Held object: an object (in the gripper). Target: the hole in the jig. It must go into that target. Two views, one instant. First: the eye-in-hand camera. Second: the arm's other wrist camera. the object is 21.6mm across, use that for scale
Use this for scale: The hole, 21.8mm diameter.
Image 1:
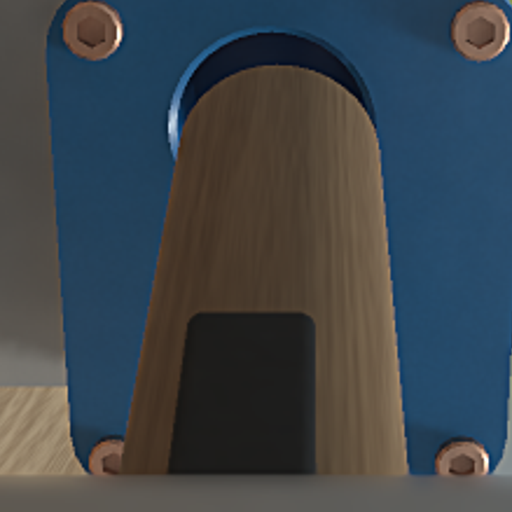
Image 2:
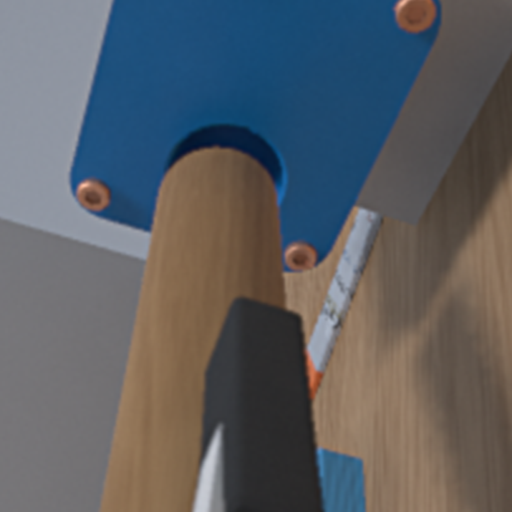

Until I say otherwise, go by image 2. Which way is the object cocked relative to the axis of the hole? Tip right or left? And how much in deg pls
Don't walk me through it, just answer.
Left, 1 degree
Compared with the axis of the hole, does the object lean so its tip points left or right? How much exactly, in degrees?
Left, 1 degree
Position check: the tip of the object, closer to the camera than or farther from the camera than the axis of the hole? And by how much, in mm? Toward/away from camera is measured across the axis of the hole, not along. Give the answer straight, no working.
Closer, 0.9 mm
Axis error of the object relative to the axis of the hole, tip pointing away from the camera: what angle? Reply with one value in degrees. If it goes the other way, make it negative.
9
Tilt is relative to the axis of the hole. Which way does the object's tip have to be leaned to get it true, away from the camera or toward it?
Toward
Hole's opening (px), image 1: [272, 130]
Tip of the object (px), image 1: [279, 160]
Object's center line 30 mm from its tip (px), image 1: [272, 298]
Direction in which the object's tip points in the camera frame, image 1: [0.00, -0.52, 0.86]
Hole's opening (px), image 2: [225, 179]
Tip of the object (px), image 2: [217, 204]
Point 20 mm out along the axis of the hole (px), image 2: [219, 239]
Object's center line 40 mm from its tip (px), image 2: [212, 320]
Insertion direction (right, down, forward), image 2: [0.04, -0.64, 0.77]
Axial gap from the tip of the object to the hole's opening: 10.5 mm
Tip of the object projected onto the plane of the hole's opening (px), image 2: [221, 174]
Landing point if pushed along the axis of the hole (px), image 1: [281, 135]
